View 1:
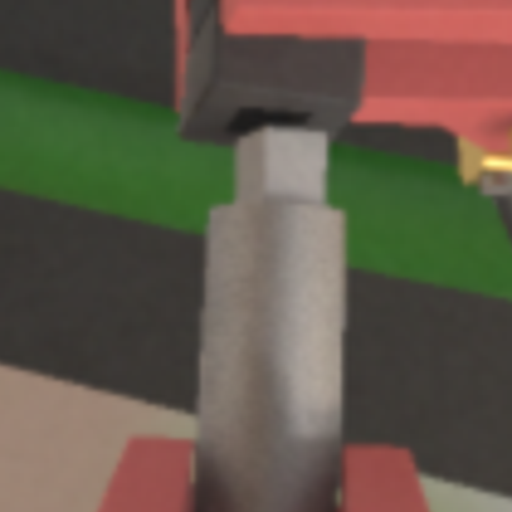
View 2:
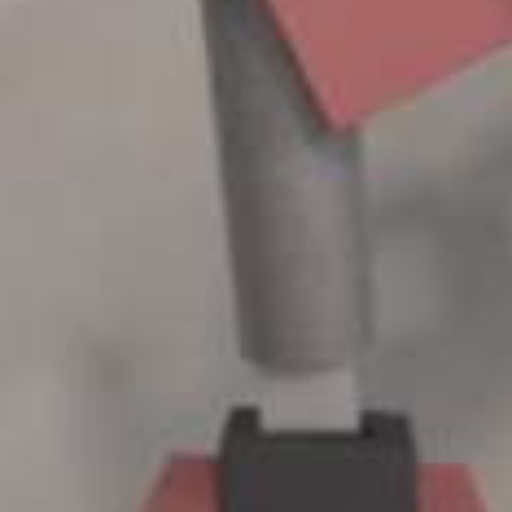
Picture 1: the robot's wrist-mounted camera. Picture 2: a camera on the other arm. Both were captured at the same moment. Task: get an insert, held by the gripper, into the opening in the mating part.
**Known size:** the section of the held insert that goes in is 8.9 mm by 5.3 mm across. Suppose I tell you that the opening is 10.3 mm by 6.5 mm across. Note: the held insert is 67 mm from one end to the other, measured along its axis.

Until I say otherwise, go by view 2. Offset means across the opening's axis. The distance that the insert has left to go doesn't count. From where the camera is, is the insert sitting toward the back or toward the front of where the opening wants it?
front

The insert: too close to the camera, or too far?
Too close

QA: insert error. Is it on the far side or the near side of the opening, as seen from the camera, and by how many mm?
Near side, 1.3 mm

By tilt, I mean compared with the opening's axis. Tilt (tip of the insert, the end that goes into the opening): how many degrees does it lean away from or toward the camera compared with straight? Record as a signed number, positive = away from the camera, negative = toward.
4°

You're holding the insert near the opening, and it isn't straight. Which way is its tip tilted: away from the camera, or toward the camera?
away

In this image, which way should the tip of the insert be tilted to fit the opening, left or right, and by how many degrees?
Left, 7 degrees
